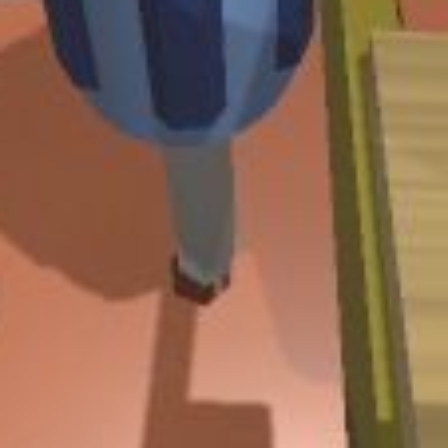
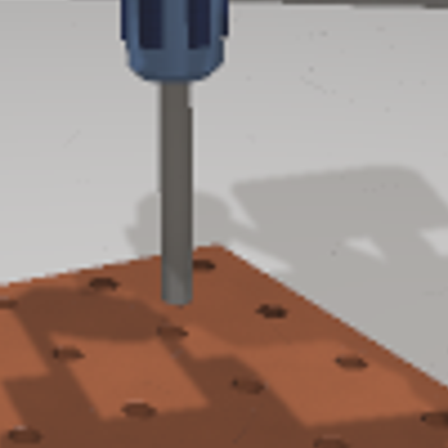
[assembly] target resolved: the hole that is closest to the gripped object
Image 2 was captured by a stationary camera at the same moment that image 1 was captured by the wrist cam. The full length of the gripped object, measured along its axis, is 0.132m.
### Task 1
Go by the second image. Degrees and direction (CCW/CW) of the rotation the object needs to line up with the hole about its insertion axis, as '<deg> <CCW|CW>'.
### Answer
10.6 CCW
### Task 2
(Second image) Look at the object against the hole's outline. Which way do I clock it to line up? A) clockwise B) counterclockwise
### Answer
B
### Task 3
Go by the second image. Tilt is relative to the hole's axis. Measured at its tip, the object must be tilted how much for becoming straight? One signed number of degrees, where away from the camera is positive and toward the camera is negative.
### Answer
+3.0°
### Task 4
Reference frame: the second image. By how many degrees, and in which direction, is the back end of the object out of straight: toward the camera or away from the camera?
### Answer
3.0°, away from the camera
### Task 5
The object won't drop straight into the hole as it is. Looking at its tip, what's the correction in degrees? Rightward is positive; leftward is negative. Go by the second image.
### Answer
-5.3°
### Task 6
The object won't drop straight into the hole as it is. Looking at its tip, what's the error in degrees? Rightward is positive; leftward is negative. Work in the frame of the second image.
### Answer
+5.3°
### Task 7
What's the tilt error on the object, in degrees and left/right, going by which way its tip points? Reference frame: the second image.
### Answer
5.3° right
